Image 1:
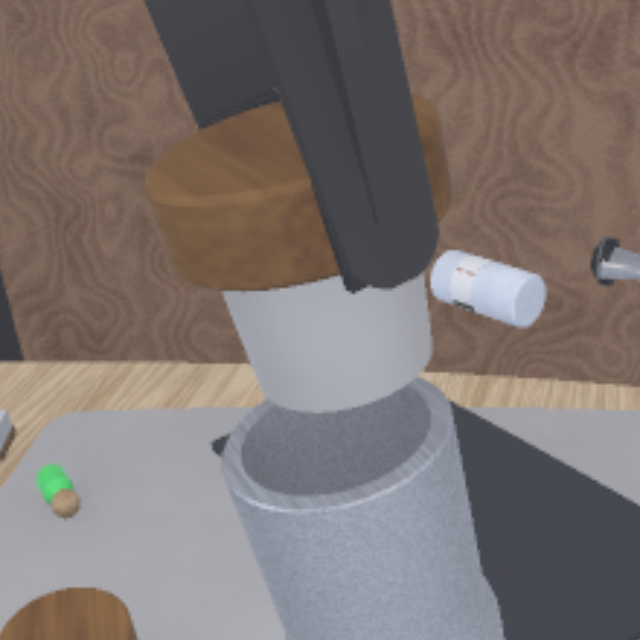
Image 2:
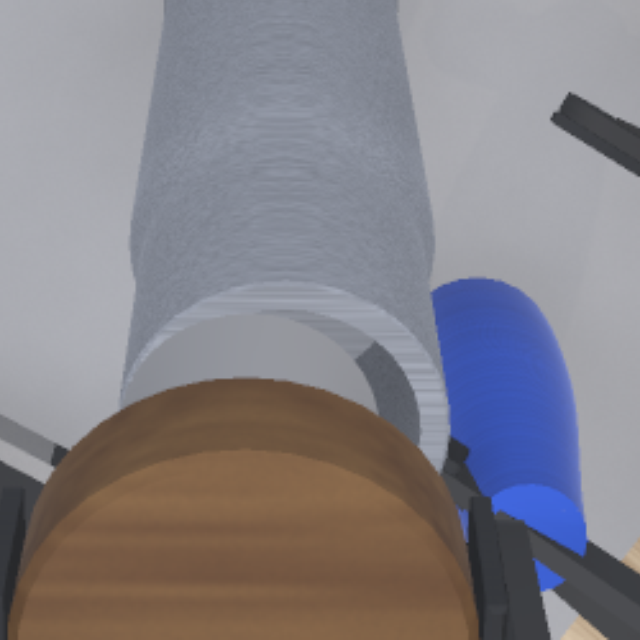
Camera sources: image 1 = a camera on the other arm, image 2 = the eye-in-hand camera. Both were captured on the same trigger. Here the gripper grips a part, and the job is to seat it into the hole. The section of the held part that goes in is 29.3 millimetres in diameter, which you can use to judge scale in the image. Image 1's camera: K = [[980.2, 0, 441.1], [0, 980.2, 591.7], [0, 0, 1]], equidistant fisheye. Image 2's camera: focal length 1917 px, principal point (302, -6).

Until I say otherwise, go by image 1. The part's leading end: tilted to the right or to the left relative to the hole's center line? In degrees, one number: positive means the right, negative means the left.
0
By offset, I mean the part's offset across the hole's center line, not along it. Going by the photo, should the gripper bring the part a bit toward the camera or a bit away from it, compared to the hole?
A bit toward the camera, 5 mm.
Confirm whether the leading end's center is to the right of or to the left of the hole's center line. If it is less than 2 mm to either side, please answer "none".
right
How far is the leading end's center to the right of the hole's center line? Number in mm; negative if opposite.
4
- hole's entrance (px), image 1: (334, 432)
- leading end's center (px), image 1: (345, 360)
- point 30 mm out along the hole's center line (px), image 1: (286, 259)
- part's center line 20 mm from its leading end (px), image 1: (315, 245)
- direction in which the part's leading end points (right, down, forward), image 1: [0.16, 0.69, 0.70]
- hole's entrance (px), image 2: (283, 432)
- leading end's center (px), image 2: (249, 428)
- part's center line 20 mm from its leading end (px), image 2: (246, 543)
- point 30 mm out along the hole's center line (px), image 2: (285, 603)
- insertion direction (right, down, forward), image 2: [-0.01, -0.33, 0.94]
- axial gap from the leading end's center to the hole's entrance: 9 mm
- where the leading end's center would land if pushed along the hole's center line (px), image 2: (250, 385)
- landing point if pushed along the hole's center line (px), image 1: (357, 406)
